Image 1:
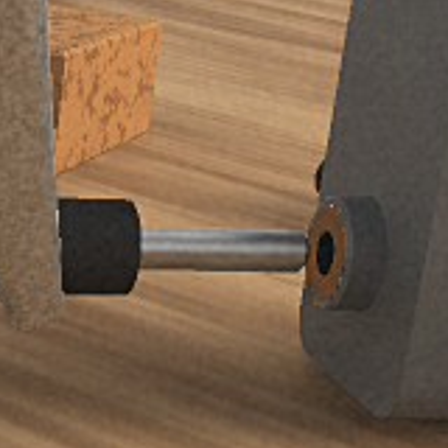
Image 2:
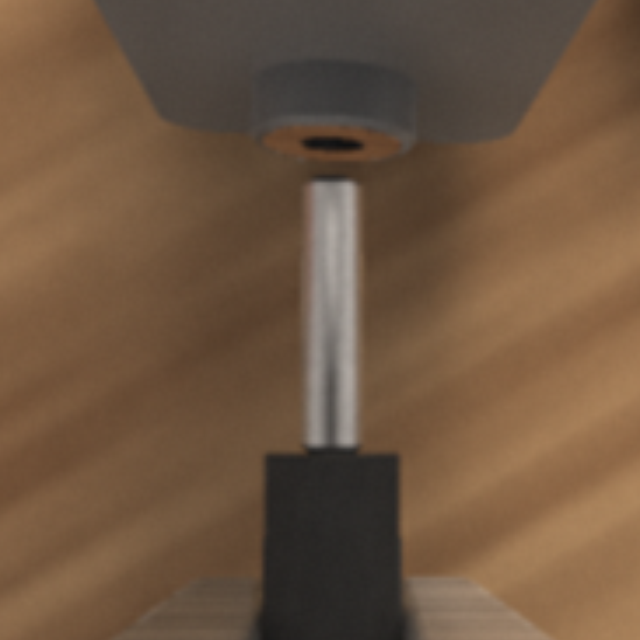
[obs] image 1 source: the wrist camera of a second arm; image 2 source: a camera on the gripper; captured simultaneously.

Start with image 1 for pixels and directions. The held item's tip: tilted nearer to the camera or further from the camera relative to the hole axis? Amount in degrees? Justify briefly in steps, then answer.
If it were straight, the held item would be seen about 68° from end-on
It's seen about 65° from end-on
Its rear end leans 68 - 65 = 3° nearer to the camera, so its tip points further from the camera
Answer: Further, 3°
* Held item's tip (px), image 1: (303, 251)
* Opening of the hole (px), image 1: (325, 253)
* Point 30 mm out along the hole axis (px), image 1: (22, 242)
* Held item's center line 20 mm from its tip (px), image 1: (105, 247)
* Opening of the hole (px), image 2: (332, 143)
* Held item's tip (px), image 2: (332, 178)
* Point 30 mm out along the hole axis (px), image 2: (310, 605)
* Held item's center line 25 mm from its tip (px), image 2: (332, 563)
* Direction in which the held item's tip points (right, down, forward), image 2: [0.00, -1.00, 0.08]
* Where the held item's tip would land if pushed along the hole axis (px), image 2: (333, 143)
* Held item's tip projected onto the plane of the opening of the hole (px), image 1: (326, 252)
